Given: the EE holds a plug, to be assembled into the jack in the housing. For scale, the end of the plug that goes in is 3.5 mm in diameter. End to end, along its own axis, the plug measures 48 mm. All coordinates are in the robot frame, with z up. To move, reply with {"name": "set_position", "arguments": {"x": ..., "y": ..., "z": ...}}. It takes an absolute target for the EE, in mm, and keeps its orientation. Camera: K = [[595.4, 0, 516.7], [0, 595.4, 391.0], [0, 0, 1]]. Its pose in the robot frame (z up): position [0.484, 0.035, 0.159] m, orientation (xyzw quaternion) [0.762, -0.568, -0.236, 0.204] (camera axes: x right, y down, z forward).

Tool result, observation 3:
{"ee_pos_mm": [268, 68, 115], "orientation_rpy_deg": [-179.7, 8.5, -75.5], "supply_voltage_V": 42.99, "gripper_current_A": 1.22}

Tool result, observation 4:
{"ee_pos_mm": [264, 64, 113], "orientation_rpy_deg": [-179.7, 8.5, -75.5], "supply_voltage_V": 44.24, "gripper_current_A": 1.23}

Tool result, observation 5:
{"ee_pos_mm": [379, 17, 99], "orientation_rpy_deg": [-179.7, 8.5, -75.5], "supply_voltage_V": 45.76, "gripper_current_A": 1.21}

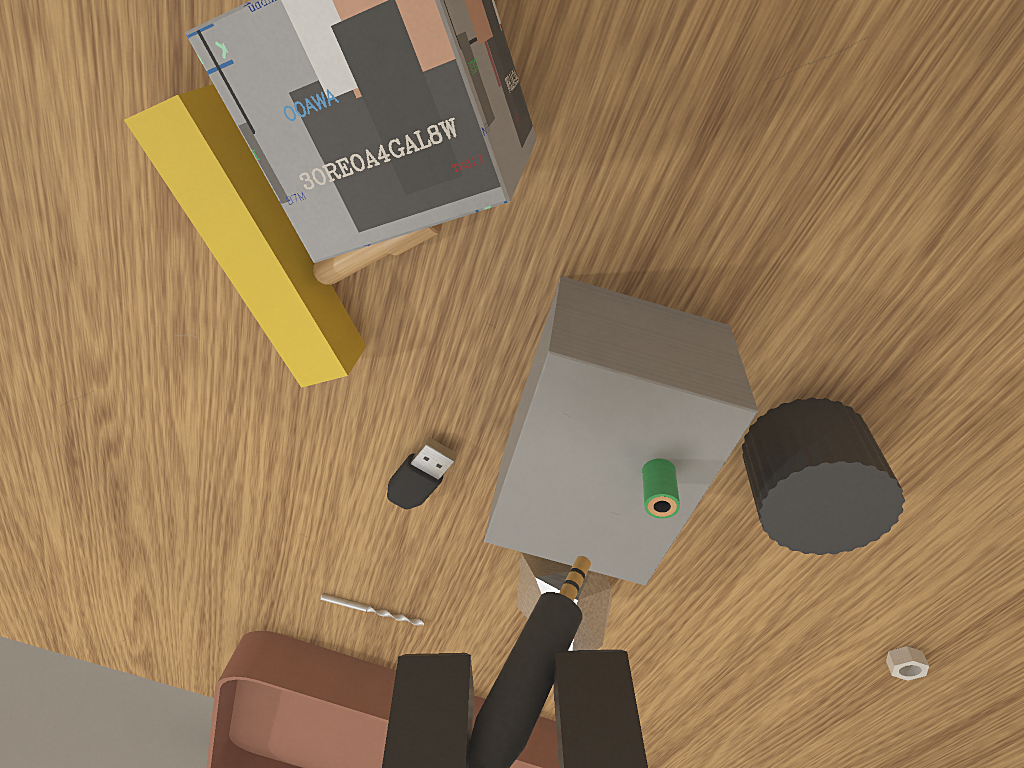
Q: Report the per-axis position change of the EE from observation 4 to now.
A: [115, -47, -14]
